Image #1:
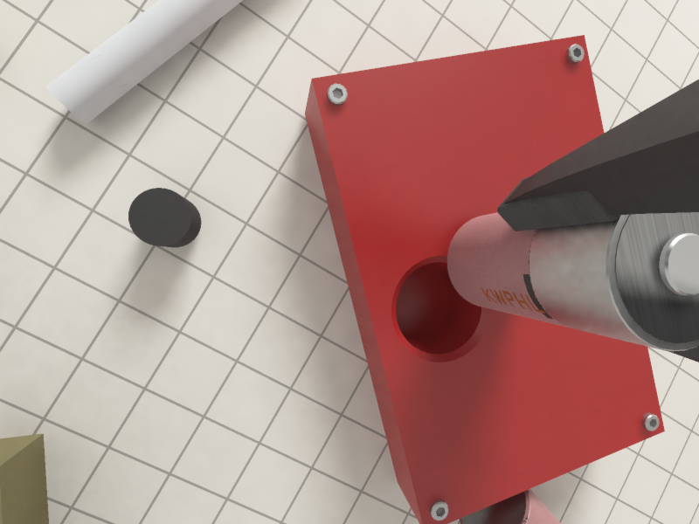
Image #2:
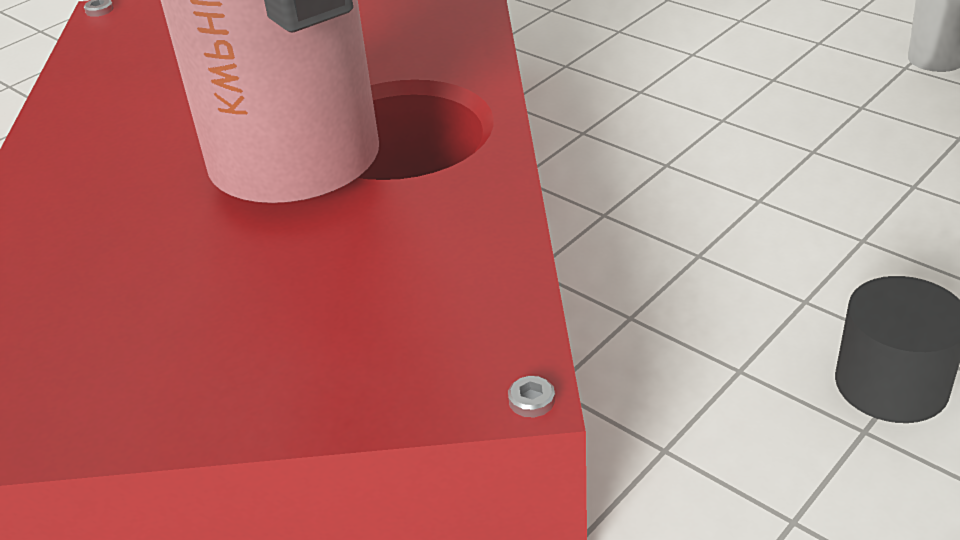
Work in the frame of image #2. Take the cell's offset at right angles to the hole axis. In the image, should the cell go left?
No
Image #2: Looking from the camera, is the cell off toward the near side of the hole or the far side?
Near side
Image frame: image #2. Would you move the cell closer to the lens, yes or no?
No
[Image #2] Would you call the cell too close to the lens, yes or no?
Yes
